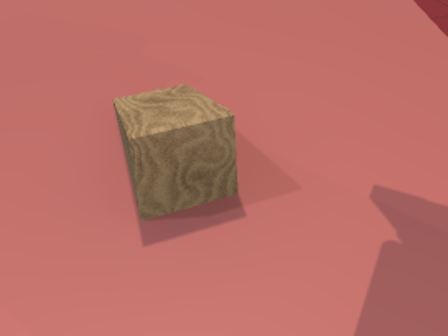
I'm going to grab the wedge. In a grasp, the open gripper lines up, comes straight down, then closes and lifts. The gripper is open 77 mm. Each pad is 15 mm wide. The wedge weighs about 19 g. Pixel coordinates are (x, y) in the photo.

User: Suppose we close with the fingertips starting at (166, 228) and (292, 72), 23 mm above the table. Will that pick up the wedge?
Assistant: No.
